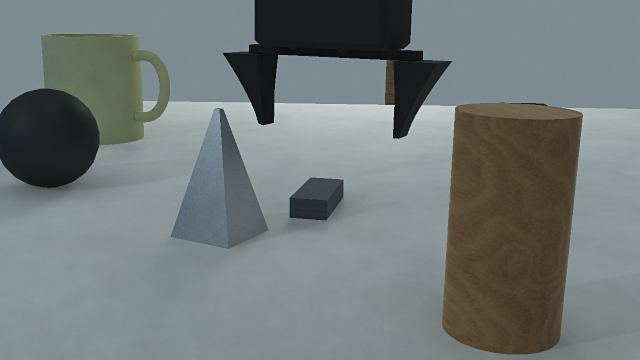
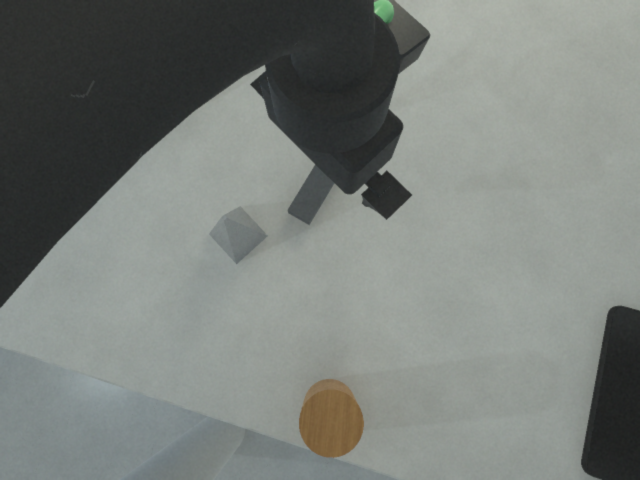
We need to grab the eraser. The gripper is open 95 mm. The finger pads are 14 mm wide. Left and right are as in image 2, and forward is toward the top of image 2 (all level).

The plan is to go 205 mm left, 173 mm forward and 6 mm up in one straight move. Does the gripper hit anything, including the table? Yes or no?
No
